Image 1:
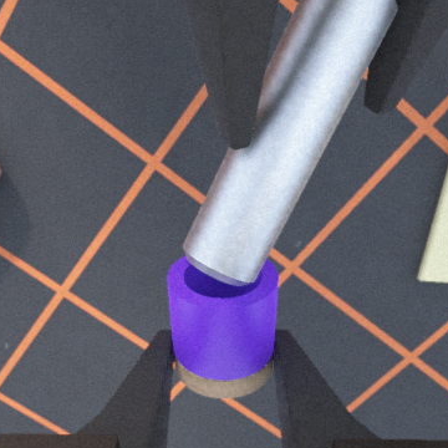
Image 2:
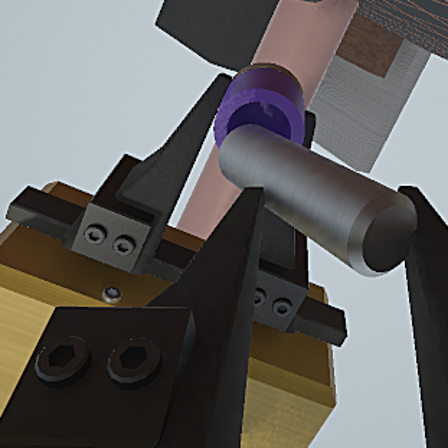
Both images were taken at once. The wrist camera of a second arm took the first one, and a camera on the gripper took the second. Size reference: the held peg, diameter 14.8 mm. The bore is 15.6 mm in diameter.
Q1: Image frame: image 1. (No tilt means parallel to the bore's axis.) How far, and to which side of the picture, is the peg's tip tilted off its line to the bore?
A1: 27° to the left
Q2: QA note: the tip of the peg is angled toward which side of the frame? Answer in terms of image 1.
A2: Left
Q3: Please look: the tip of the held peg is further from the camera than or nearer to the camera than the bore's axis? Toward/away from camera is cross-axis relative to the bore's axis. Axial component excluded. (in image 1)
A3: Nearer
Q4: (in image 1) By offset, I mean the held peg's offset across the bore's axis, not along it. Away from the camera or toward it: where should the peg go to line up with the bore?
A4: Away from it
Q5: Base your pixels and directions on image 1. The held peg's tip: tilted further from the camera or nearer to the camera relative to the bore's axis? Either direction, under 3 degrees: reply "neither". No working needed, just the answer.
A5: Nearer
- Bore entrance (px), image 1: (222, 275)
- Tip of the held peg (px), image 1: (214, 270)
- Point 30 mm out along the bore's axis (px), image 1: (221, 121)
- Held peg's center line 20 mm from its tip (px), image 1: (265, 170)
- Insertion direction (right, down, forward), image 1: [0.05, 0.82, 0.57]
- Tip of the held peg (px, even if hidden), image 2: (244, 153)
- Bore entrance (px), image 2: (258, 132)
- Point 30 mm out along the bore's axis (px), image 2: (247, 191)
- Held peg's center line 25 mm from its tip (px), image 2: (300, 186)
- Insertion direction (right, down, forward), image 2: [0.02, -0.39, 0.92]
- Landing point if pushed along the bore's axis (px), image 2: (245, 146)
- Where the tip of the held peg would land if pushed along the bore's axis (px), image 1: (215, 288)
